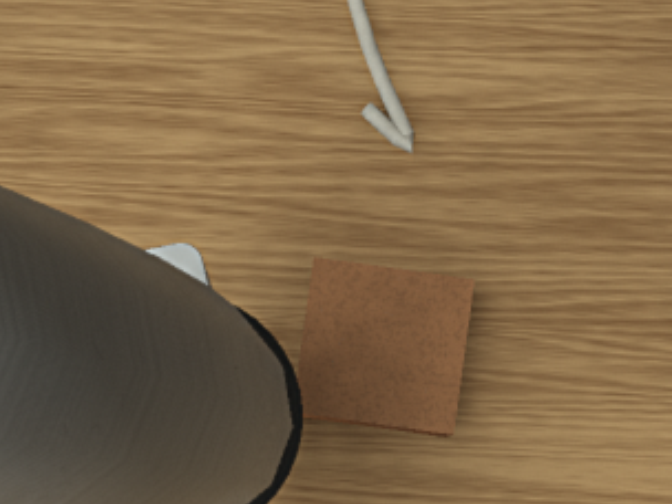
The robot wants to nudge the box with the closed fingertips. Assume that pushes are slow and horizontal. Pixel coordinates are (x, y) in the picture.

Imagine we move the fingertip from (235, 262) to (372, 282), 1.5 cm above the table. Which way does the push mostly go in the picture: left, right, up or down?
right

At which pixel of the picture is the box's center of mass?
(380, 348)

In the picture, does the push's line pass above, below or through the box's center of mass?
Above it

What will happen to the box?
It slides, and turns clockwise by about 25° (seen from above).
